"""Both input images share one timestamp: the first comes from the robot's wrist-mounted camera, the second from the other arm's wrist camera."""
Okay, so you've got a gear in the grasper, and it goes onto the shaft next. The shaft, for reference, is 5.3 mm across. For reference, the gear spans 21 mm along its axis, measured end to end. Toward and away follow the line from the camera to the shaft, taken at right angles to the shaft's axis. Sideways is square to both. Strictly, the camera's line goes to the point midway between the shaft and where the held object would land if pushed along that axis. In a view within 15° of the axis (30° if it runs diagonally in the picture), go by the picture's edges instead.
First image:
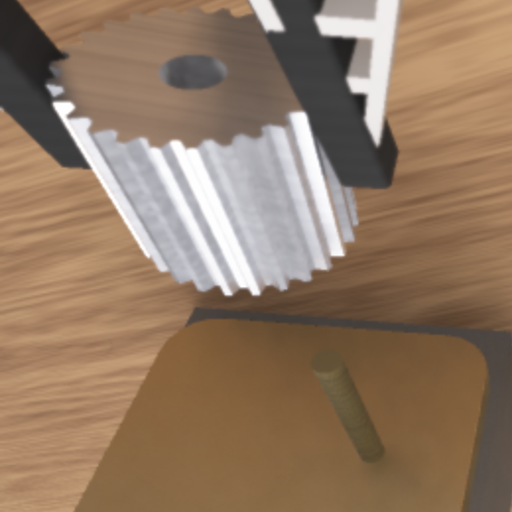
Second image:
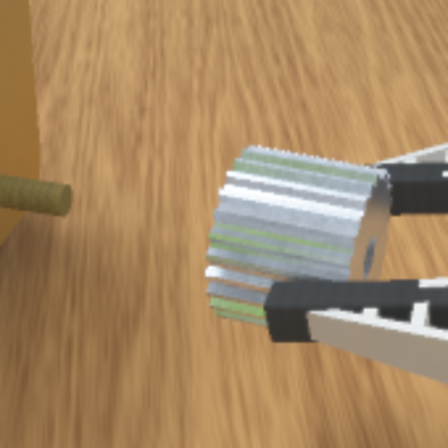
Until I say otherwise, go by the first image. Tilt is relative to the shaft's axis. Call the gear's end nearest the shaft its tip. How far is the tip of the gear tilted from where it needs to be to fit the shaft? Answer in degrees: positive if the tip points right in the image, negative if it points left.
-4°
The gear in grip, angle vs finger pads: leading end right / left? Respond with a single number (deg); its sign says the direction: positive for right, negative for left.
-6
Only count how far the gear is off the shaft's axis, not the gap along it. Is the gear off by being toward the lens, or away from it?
Away from the lens, 2.6 mm.
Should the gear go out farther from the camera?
No
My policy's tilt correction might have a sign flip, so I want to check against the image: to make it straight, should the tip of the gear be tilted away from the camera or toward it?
The tip should be tilted toward the camera.
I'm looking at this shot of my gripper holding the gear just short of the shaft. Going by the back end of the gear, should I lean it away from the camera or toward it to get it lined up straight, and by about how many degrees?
Away from the camera, 3°
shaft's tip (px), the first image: (326, 361)
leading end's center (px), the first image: (254, 221)
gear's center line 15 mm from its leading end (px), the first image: (214, 123)
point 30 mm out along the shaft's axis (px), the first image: (258, 224)
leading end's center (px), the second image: (238, 231)
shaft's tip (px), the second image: (66, 200)
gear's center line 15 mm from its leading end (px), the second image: (329, 249)
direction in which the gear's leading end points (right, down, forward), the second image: [-0.97, -0.19, 0.12]
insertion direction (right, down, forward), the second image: [-0.99, -0.15, 0.04]
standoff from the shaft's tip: 28.7 mm
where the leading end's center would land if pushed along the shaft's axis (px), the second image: (71, 206)
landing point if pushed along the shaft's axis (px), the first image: (319, 351)
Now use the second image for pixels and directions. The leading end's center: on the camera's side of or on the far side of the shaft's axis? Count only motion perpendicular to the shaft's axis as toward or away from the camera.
far side
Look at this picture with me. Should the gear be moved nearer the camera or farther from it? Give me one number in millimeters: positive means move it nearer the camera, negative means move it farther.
+2.5 mm
